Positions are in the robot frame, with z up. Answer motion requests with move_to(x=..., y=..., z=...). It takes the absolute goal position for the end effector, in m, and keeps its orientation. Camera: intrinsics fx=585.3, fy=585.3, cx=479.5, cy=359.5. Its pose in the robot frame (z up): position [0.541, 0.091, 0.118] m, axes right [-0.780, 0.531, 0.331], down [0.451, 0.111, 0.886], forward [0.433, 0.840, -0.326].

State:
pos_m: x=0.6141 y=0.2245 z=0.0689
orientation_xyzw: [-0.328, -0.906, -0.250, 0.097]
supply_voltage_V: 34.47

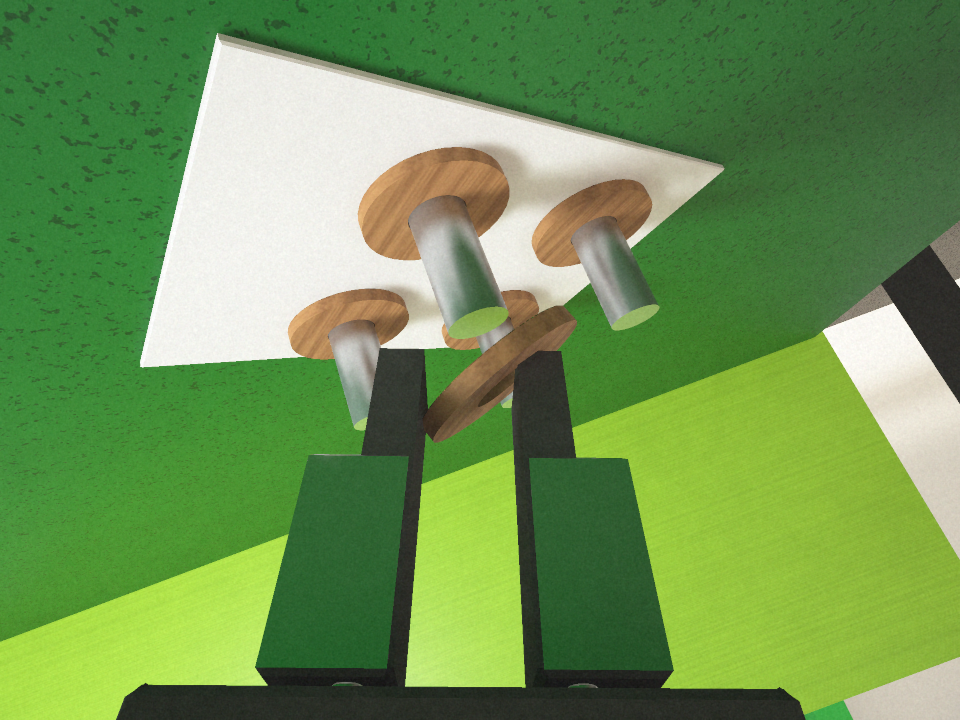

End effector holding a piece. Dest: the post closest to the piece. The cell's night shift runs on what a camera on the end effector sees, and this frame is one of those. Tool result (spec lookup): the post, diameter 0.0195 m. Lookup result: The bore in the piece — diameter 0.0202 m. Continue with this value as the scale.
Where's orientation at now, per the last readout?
[-0.328, -0.906, -0.250, 0.097]

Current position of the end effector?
x=0.6141 y=0.2245 z=0.0689

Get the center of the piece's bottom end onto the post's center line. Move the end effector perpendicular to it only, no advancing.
move_to(x=0.6194, y=0.2366, z=0.0689)
